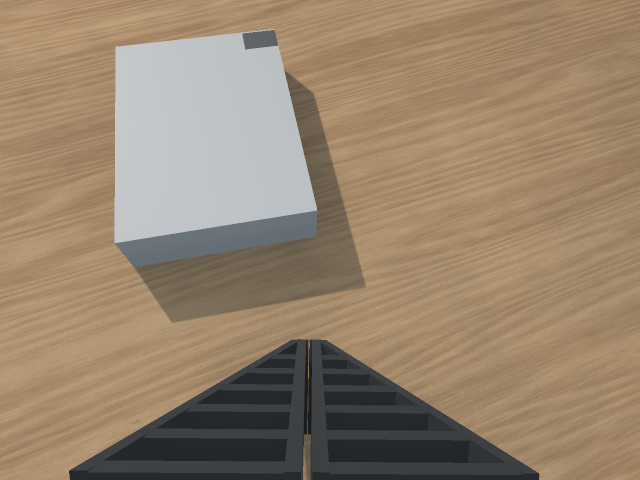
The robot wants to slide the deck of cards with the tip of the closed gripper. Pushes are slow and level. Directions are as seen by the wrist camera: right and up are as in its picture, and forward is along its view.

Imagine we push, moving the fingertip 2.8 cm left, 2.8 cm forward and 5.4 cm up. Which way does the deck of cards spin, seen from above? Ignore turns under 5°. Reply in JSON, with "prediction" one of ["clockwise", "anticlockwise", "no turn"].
{"prediction": "no turn"}

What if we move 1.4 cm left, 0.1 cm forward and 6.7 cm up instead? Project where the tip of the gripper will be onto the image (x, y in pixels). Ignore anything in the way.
(261, 117)
